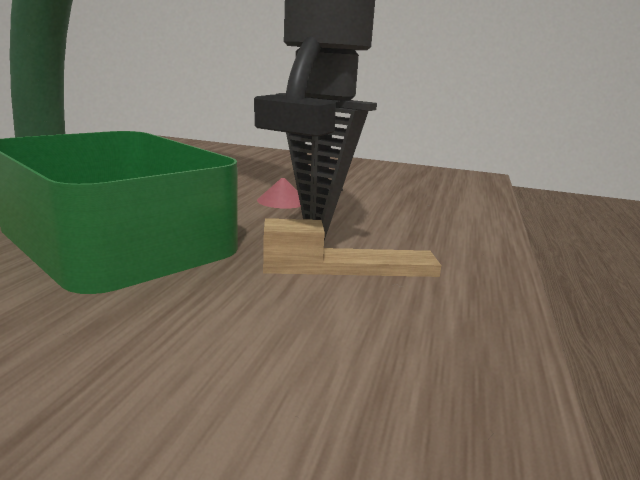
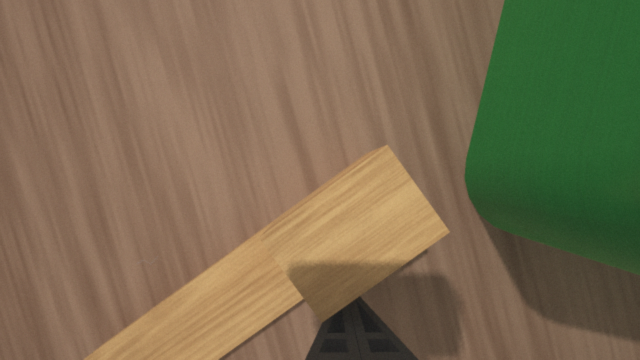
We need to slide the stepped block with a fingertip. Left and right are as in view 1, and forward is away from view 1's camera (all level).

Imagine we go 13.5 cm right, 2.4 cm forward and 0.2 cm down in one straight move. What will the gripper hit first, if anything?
Nothing
